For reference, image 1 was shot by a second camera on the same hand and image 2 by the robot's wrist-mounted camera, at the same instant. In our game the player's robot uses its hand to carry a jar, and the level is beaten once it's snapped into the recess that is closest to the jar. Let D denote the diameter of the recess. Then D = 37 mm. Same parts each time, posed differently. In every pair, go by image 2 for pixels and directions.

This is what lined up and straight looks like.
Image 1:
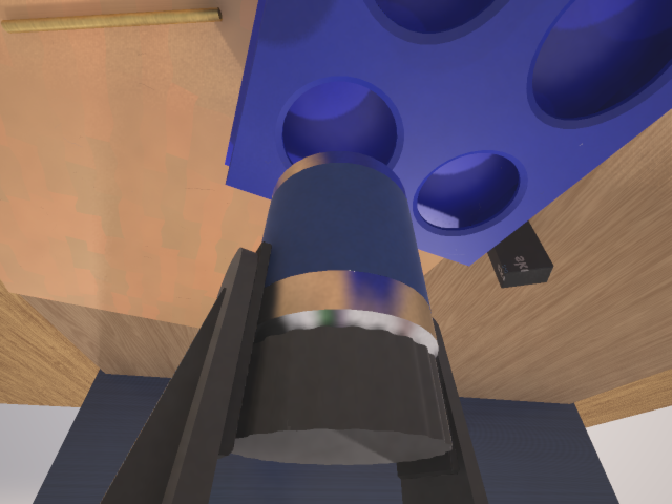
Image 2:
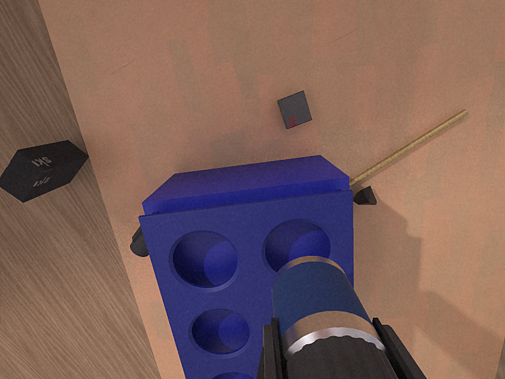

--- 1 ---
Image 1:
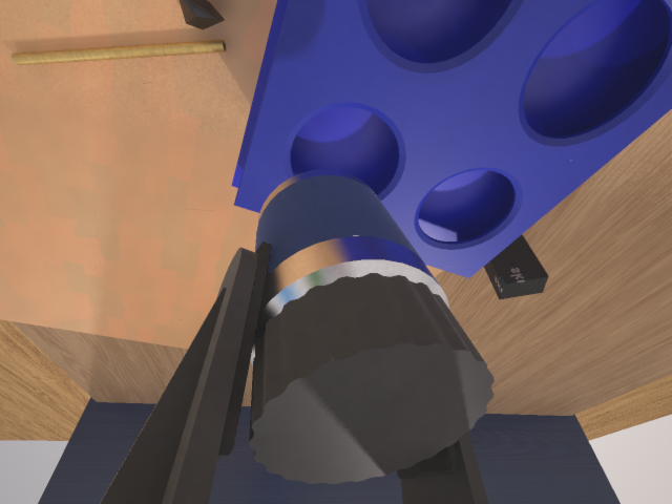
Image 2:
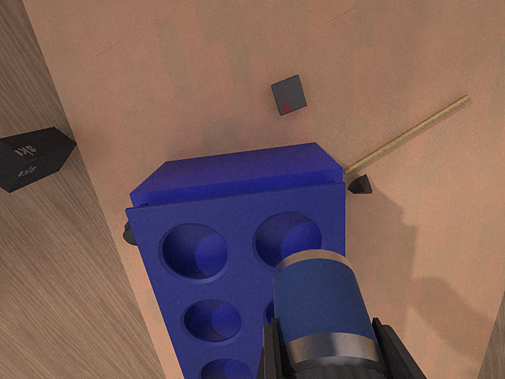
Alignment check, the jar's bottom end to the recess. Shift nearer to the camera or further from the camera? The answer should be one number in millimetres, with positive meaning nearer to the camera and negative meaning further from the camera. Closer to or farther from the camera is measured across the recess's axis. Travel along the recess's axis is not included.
-3.6
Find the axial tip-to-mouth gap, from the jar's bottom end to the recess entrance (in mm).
29.5 mm
